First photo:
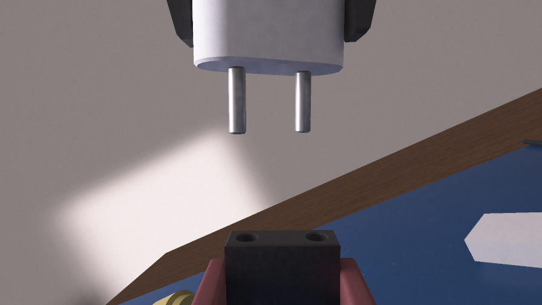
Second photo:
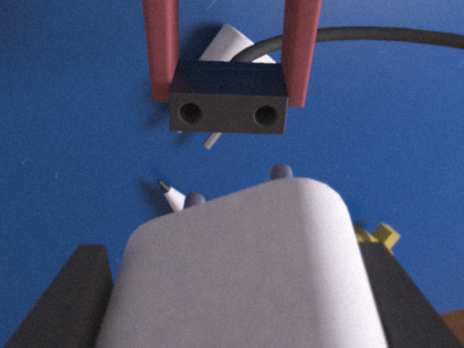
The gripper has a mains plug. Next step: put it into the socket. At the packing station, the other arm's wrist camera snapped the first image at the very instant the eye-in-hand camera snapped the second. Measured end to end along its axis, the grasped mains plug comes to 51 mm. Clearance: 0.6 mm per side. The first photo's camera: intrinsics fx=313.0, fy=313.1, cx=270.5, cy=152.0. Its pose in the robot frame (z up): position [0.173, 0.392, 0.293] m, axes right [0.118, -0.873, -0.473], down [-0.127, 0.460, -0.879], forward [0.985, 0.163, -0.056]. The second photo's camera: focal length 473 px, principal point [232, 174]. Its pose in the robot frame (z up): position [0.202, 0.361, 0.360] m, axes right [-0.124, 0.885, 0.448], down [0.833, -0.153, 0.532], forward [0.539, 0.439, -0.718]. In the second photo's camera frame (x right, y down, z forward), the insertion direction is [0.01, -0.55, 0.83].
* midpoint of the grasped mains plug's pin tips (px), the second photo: [236, 185]
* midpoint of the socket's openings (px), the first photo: [281, 236]
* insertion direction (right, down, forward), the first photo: [0.02, 0.99, 0.11]
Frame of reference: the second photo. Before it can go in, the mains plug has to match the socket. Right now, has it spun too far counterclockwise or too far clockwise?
counterclockwise
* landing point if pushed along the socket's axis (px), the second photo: [236, 122]
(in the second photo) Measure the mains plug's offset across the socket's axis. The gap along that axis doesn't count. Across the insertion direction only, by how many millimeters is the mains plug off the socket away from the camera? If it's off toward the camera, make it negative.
+2 mm
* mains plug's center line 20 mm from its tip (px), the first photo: [271, 56]
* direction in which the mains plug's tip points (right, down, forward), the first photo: [0.00, 0.99, 0.11]
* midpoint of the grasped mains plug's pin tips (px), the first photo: [271, 133]
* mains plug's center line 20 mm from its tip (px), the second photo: [234, 254]
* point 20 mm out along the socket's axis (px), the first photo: [280, 164]
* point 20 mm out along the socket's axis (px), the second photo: [226, 156]
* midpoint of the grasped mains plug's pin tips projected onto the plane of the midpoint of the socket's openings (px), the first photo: [273, 234]
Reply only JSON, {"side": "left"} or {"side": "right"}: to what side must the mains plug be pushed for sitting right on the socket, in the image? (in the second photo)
{"side": "left"}
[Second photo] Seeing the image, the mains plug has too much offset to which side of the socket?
The right
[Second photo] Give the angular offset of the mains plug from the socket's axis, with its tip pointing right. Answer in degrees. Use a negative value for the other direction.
1
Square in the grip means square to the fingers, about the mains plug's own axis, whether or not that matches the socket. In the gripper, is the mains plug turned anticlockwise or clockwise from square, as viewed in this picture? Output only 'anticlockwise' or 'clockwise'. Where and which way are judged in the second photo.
anticlockwise
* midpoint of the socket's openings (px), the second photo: [227, 115]
